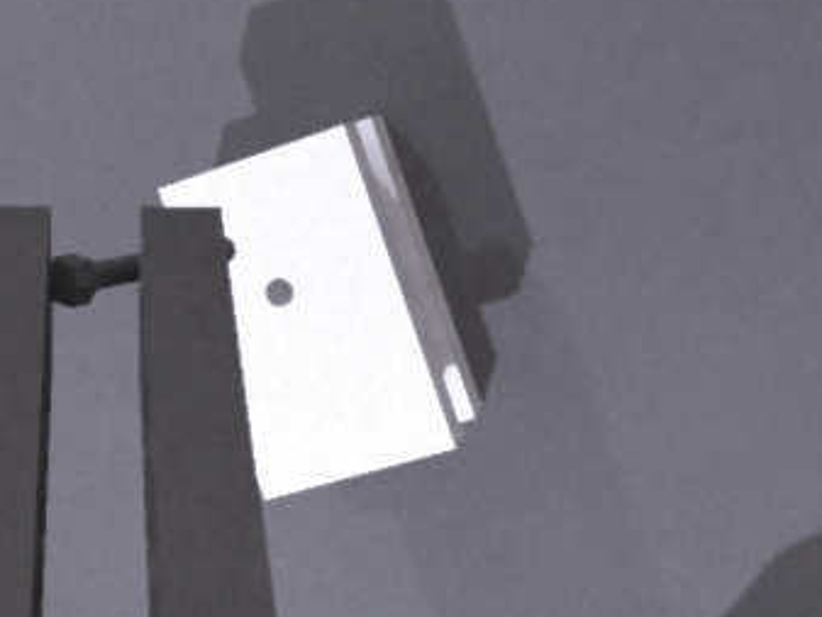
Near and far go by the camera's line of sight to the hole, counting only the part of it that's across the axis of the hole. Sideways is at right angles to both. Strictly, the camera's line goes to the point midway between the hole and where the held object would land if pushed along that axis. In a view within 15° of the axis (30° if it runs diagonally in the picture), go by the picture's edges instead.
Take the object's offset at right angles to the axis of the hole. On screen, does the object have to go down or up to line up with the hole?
Down
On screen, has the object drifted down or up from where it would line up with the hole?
Up
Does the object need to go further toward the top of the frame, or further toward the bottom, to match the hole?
Further toward the bottom
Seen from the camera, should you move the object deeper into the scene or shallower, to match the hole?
Deeper
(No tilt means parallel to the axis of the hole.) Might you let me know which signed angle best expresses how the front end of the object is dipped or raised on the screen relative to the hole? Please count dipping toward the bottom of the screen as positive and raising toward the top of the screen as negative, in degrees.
+9.6°
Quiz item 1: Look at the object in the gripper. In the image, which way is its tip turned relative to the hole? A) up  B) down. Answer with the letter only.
B
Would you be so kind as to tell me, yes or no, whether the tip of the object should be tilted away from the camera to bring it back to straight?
Yes
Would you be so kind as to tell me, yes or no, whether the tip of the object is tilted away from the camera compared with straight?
No
